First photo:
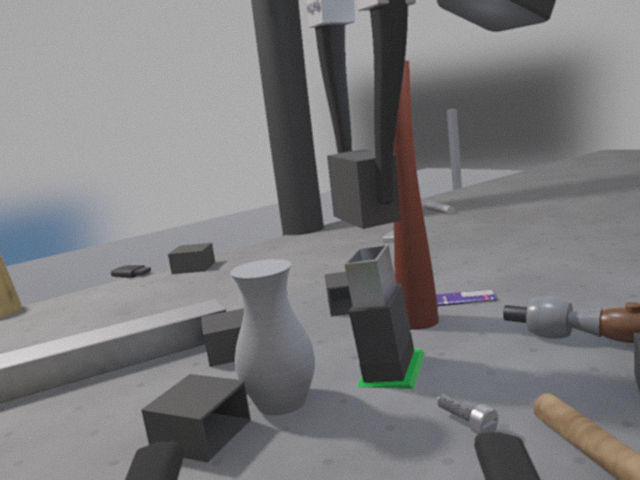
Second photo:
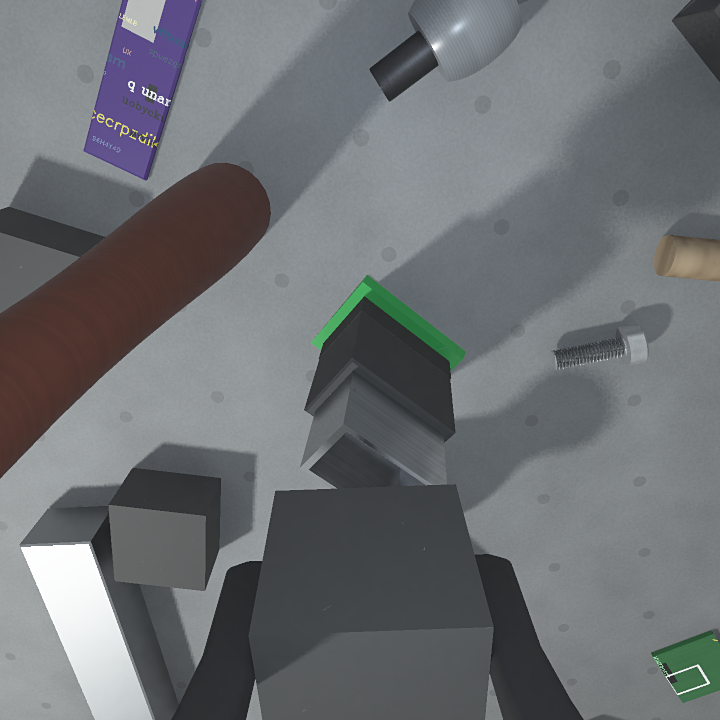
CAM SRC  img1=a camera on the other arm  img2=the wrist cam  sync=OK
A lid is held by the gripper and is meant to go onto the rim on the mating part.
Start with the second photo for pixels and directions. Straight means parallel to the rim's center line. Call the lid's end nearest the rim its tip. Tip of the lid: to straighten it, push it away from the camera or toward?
Toward

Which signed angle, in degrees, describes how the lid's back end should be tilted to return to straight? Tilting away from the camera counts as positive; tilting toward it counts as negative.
+4°

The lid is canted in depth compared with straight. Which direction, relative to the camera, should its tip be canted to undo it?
Toward the camera

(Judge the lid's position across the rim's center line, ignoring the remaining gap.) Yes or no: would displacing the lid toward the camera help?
No

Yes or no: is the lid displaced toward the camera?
Yes

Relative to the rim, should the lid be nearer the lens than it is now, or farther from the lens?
Farther

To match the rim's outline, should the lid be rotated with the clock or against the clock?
with

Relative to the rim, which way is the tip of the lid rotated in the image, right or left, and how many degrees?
Left, 6 degrees

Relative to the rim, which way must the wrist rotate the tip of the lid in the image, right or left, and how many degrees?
Right, 6 degrees
